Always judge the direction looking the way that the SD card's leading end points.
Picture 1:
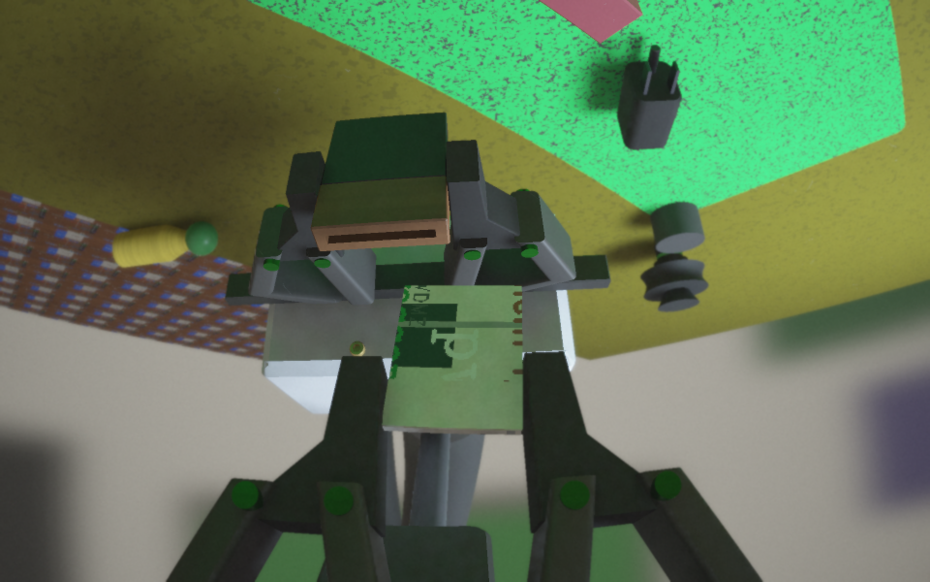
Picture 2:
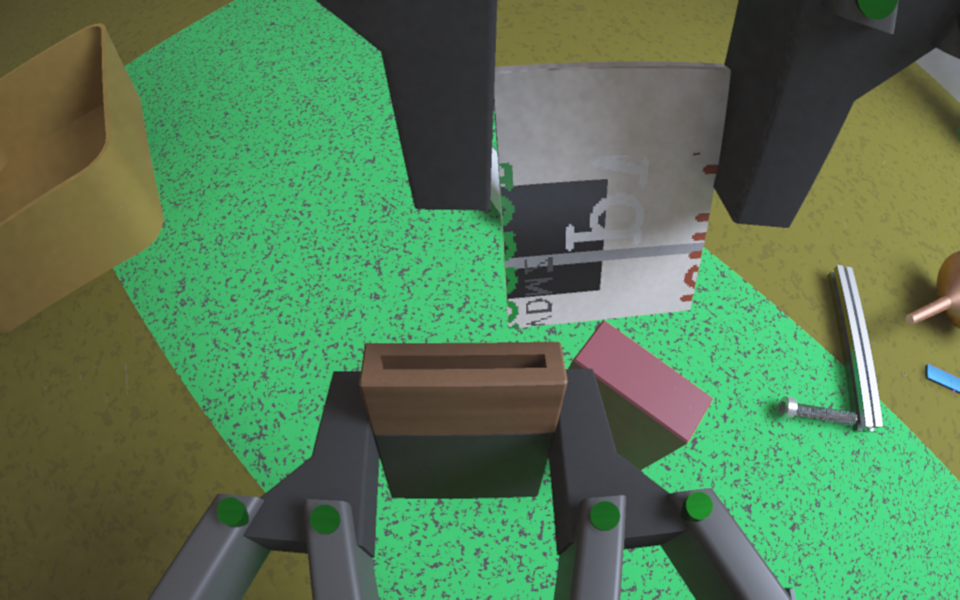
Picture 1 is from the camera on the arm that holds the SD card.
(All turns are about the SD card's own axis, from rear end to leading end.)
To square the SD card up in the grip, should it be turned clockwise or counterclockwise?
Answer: clockwise

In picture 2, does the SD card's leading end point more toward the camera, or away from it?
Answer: away
